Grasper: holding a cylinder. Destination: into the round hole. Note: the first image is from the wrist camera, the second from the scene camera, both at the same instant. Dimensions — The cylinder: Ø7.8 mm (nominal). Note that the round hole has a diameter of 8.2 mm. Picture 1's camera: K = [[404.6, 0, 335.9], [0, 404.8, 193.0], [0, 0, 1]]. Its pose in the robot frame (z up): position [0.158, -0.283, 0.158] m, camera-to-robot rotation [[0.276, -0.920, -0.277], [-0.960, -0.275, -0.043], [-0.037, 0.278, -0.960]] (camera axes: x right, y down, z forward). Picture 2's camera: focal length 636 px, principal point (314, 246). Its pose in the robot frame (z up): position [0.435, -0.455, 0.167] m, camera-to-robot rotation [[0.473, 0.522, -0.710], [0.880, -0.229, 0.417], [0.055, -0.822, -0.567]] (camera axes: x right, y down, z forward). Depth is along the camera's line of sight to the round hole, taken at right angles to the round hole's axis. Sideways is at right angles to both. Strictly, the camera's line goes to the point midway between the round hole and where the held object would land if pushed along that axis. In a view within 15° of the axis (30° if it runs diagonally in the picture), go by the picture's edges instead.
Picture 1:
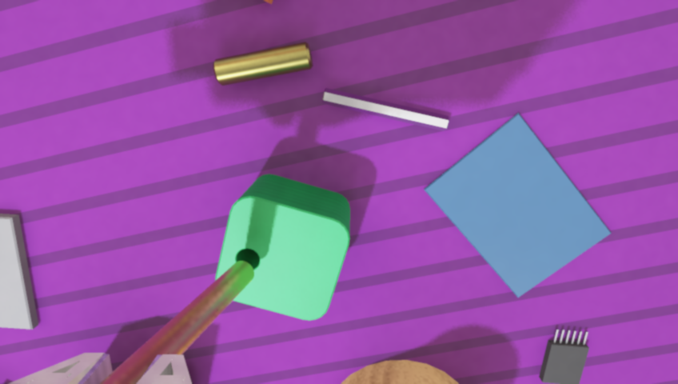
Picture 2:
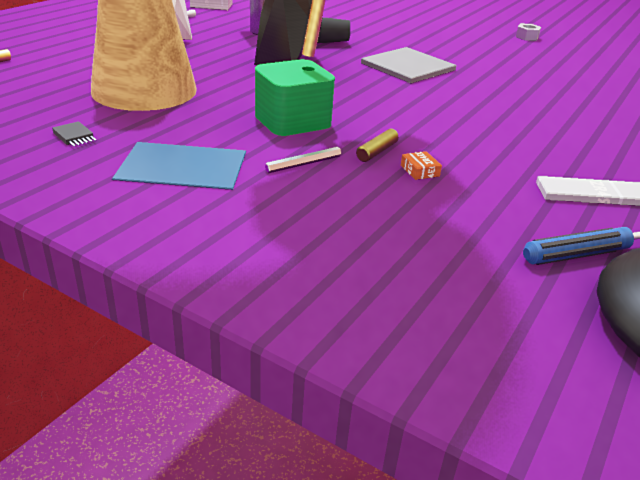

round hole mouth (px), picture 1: (247, 259)
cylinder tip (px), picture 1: (243, 272)
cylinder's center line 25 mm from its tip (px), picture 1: (200, 313)
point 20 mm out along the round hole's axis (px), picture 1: (231, 289)
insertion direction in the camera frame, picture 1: [0.04, -0.28, 0.96]
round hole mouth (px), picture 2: (308, 68)
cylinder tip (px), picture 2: (308, 54)
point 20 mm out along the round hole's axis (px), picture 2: (309, 36)
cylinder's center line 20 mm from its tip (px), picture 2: (314, 21)
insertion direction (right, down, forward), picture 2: [-0.05, 0.82, 0.57]
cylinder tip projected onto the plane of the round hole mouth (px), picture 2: (307, 68)
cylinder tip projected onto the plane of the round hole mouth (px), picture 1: (249, 260)
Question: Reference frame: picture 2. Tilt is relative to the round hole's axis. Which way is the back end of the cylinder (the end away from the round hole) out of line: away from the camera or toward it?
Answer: Away from the camera
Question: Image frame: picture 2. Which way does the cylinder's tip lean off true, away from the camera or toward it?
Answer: Toward
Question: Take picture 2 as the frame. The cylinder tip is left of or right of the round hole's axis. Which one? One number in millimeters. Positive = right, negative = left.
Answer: -0.6
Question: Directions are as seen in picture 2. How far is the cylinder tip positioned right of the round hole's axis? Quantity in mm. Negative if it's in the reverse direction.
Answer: -0.6
